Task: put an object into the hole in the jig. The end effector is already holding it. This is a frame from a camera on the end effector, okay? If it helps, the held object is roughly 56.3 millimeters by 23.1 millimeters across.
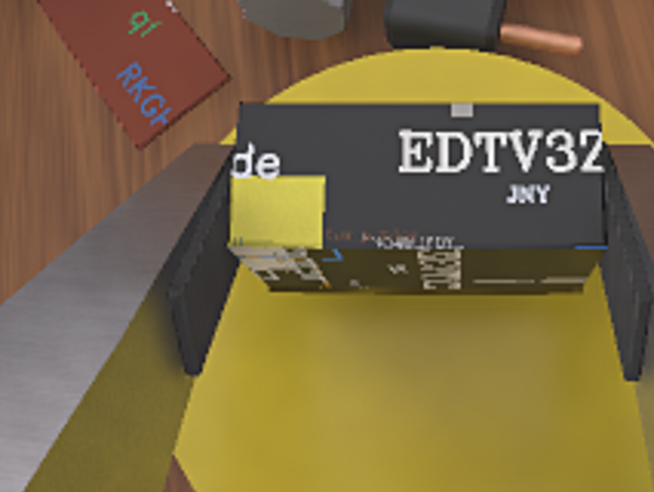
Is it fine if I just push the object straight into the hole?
Yes. It's lined up and straight, so guide it straight in.

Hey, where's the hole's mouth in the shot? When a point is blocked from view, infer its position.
[425, 230]

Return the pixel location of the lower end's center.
[424, 226]

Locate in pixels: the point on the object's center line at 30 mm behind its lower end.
[416, 174]

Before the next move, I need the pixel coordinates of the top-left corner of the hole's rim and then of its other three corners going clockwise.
[276, 167], [578, 168], [583, 293], [268, 291]

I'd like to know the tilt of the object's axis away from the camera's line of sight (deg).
15.1 deg

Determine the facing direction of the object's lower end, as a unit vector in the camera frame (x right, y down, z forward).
[0.00, 0.41, 0.91]

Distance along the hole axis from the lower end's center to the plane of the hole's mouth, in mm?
Can't tell exactly from nearly end-on: roughly 0 to 15 mm. A look from the side would settle it.

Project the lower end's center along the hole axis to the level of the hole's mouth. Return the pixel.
[424, 230]
